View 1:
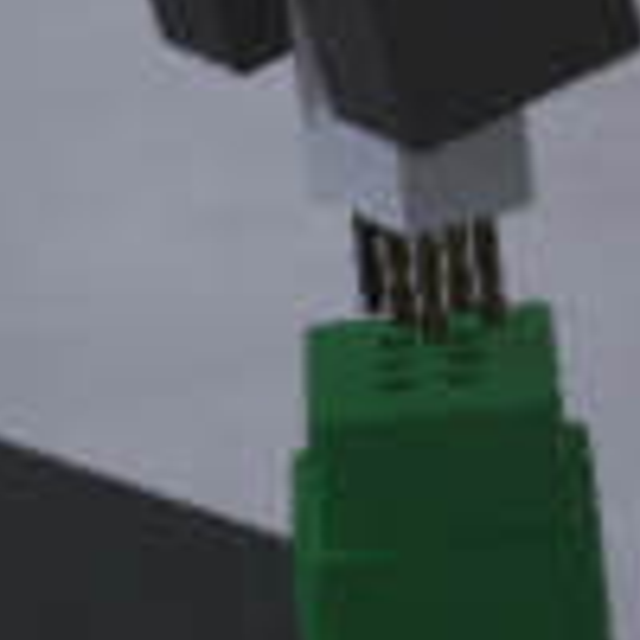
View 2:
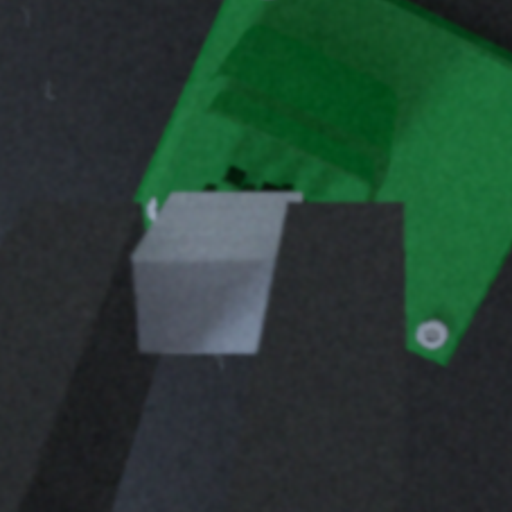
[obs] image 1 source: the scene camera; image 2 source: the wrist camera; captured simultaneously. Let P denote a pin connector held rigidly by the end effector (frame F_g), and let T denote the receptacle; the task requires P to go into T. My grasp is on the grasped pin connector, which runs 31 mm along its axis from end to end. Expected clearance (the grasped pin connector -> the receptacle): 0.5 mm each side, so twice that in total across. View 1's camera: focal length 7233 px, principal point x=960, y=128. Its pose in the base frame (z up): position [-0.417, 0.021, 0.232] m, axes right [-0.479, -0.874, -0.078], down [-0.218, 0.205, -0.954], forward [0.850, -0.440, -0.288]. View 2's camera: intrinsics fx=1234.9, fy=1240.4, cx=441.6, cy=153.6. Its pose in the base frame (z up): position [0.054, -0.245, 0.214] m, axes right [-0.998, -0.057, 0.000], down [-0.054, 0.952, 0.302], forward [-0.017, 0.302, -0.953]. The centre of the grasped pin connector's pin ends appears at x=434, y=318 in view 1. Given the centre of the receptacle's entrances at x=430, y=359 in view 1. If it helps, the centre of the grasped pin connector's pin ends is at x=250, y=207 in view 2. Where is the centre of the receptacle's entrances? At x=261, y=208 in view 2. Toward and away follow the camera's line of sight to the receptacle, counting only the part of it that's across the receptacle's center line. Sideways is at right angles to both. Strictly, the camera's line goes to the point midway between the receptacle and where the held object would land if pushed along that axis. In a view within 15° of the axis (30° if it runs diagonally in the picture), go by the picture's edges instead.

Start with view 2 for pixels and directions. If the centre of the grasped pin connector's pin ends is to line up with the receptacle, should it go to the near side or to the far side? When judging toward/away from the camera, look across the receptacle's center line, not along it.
far side

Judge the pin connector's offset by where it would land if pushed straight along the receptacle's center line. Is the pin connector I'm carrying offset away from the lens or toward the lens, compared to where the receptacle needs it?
It's offset toward the lens.

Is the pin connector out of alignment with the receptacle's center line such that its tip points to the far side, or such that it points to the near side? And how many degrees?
0 degrees
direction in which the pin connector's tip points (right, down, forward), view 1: [0.08, 0.95, 0.29]
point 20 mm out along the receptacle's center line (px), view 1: x=404, y=112
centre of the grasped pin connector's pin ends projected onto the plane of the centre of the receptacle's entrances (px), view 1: x=437, y=353
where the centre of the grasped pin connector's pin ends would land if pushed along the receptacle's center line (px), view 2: x=254, y=200
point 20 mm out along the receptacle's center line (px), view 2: x=238, y=265

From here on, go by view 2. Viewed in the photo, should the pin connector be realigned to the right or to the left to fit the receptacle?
Right

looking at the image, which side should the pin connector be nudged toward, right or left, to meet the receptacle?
right
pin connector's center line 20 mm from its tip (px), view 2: x=225, y=265

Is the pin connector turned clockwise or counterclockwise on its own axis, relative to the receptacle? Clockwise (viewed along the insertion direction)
counterclockwise
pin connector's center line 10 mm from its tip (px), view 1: x=421, y=195
